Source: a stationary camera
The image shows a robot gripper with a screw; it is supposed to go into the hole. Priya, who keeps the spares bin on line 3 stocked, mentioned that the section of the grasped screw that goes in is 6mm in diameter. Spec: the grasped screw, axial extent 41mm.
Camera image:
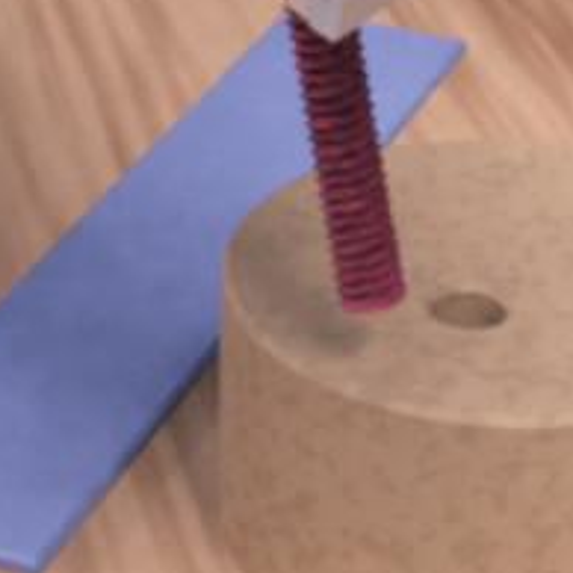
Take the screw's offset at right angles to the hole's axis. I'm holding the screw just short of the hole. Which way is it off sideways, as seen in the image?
Left.
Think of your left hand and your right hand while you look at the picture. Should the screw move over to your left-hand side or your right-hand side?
It should move over to the right-hand side.
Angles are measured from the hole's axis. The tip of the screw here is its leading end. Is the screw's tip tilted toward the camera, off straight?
Yes.
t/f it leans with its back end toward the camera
false
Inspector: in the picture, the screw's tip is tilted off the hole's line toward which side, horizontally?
Right
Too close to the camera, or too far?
Too close.
